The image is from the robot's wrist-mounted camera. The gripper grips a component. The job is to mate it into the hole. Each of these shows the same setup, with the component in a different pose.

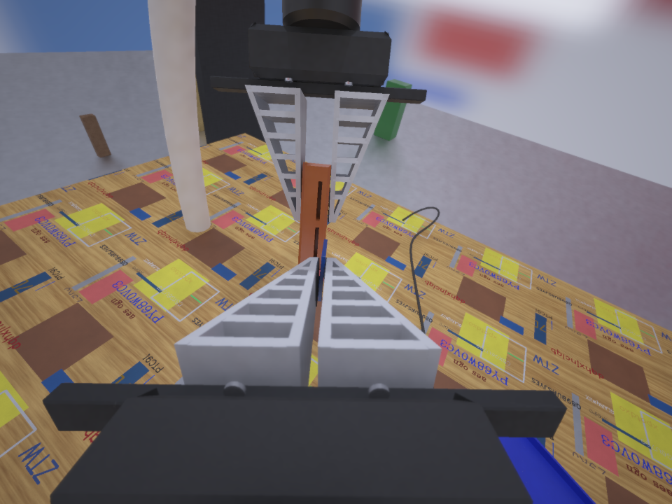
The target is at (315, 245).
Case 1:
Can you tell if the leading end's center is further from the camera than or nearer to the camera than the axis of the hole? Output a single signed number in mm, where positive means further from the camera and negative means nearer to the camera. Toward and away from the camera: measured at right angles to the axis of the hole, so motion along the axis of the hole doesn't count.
2.3

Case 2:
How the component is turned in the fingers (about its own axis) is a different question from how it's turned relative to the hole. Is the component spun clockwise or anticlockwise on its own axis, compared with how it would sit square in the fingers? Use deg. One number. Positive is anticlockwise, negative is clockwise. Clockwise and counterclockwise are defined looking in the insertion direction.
-4

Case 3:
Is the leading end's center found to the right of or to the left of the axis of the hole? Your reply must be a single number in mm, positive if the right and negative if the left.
6.4

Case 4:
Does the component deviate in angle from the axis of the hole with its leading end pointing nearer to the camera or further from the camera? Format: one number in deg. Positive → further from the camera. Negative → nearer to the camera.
0

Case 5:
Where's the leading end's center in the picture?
(324, 258)

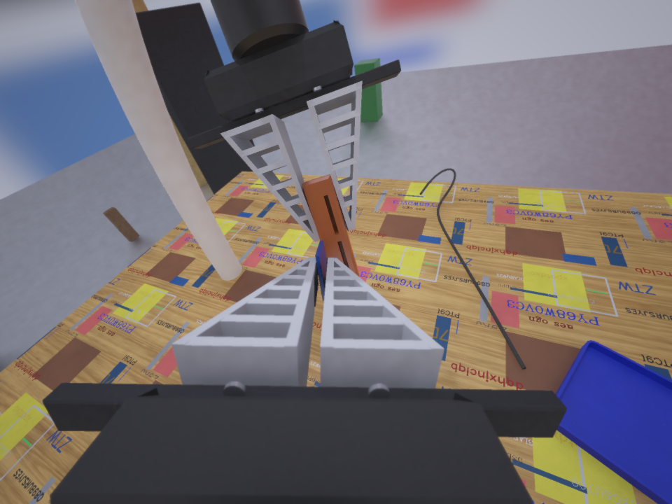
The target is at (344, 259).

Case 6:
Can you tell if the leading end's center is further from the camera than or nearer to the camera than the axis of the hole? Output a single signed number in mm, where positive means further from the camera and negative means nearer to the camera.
-1.7

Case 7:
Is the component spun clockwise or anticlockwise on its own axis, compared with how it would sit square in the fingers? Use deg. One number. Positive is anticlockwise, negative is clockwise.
9

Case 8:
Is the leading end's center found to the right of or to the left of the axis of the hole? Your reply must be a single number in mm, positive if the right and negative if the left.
-12.2

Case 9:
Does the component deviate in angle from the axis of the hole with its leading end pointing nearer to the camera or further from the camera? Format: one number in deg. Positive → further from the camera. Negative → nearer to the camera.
2

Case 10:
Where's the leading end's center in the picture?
(324, 259)

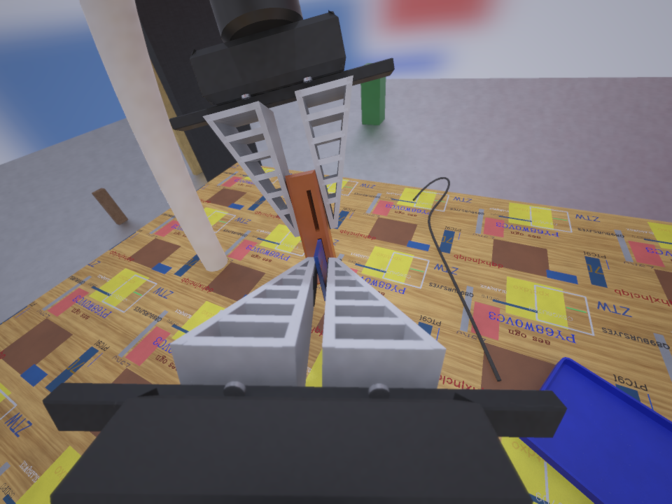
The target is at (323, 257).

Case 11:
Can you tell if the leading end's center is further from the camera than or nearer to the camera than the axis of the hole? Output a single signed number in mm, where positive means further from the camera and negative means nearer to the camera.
0.0

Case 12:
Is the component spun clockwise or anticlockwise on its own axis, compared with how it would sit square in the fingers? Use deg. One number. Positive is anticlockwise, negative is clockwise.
13

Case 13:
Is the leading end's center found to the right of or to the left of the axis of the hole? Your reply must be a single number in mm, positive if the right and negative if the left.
0.0

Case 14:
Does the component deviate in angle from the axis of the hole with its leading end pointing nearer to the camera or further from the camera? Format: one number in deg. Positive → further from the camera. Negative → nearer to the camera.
0

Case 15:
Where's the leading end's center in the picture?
(323, 258)

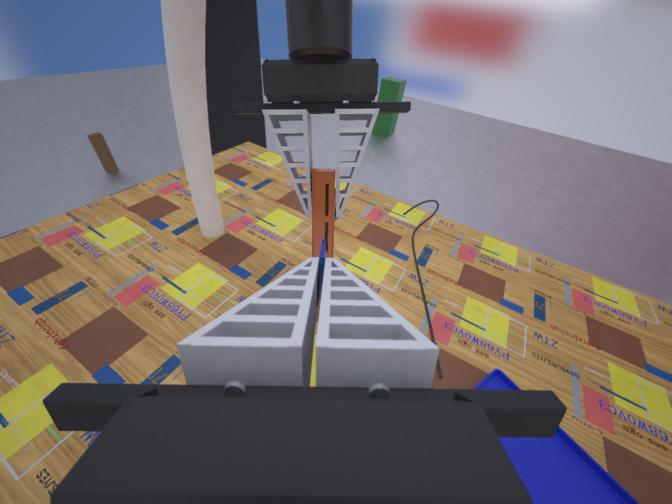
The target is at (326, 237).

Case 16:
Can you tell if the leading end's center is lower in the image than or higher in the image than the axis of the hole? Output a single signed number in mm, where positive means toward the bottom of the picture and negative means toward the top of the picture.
0.0

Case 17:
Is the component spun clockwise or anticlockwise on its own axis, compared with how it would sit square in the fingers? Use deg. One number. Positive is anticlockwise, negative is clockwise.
0

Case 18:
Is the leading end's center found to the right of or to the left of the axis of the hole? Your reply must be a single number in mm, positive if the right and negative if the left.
0.0

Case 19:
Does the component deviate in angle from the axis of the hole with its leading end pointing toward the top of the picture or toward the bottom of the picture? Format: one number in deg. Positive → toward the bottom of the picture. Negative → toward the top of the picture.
0

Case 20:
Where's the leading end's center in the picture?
(324, 258)
